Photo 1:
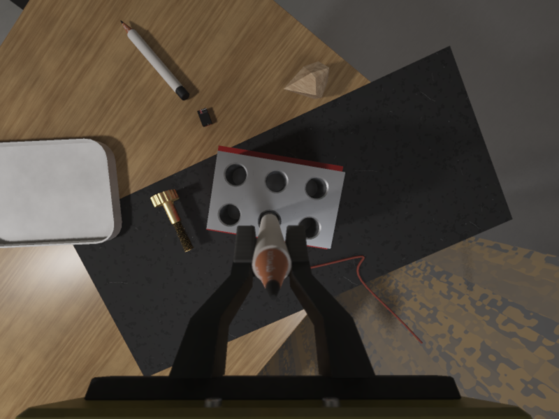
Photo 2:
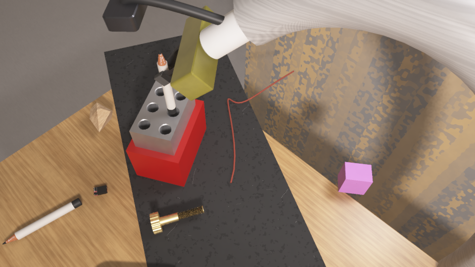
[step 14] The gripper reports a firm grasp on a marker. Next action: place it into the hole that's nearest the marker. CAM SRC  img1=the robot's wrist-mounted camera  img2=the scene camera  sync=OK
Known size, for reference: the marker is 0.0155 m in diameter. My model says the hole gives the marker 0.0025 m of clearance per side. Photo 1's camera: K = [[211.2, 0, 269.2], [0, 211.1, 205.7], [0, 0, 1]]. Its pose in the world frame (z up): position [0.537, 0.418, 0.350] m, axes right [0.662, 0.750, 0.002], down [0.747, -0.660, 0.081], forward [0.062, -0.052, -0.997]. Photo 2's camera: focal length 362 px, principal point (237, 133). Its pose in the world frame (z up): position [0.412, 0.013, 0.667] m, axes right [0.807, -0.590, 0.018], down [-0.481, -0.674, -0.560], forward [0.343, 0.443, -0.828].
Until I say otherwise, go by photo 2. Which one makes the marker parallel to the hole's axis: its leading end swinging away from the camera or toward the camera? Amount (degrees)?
0°

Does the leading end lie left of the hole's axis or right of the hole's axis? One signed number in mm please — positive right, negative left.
-1.4

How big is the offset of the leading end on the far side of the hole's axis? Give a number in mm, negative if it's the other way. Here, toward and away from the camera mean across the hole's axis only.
0.5

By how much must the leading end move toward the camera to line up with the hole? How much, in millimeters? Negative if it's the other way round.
0.5
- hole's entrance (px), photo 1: (269, 221)
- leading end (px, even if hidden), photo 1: (269, 220)
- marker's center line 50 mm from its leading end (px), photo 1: (270, 230)
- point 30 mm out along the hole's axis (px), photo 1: (269, 226)
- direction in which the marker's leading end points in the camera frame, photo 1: [-0.01, -0.08, 1.00]
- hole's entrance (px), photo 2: (173, 112)
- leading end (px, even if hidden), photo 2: (172, 111)
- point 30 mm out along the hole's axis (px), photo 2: (171, 101)
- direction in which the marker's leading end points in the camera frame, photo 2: [-0.02, 0.57, 0.82]
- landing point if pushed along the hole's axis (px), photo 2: (172, 111)
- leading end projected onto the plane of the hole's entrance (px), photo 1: (269, 219)
